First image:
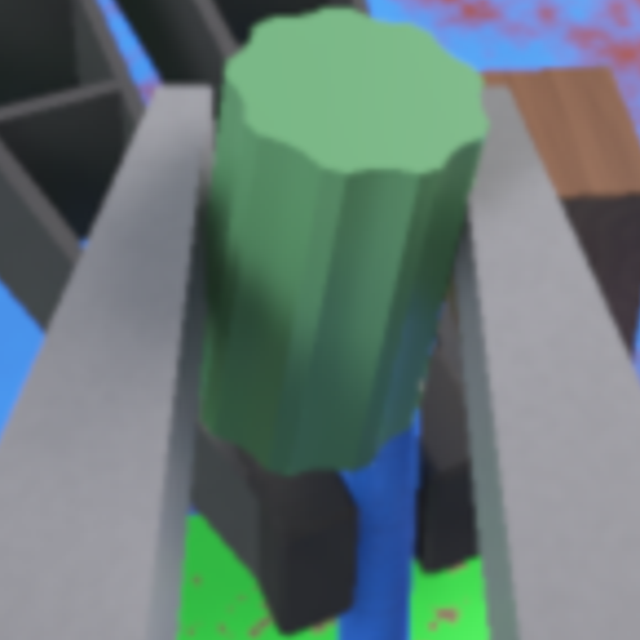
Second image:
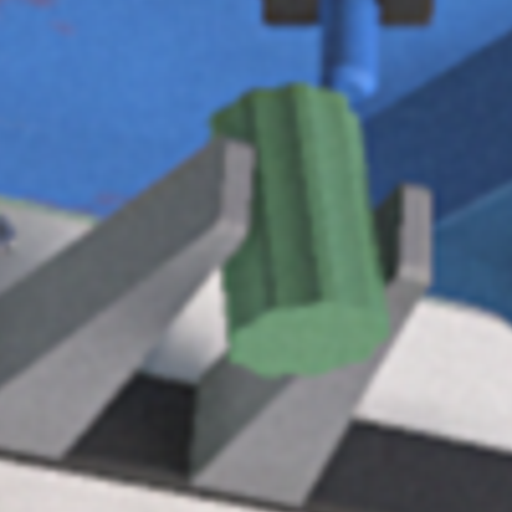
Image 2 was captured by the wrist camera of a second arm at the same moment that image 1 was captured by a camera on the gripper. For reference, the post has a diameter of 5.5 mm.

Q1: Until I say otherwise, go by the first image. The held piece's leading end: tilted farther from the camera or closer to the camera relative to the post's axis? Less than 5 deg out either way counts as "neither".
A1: neither
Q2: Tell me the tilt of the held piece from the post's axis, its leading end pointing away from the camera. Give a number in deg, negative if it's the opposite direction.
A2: +1
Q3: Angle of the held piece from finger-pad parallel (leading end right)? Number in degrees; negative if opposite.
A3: -8
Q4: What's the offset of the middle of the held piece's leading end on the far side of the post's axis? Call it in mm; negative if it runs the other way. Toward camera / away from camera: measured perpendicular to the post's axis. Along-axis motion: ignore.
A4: -4.4
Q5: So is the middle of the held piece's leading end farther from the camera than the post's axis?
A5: No
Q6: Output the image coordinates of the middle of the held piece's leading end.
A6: x=302, y=379
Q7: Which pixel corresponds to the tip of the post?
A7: x=380, y=348
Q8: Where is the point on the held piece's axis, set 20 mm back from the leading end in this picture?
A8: x=351, y=127
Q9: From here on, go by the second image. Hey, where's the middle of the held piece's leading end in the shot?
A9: x=280, y=122
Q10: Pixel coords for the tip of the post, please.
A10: x=347, y=92
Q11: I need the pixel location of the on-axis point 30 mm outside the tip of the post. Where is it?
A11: x=347, y=375
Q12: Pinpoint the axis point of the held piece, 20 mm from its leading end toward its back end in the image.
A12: x=304, y=311
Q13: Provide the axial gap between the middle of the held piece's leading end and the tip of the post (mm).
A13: 2.0 mm
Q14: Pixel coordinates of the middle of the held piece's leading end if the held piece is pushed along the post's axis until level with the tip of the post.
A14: x=281, y=105
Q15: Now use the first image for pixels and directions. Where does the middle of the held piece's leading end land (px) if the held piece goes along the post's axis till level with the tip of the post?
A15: x=303, y=402
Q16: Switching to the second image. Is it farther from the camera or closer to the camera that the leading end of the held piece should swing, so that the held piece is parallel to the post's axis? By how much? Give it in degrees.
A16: Farther, 4 deg
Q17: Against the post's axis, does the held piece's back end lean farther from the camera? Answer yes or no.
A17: Yes
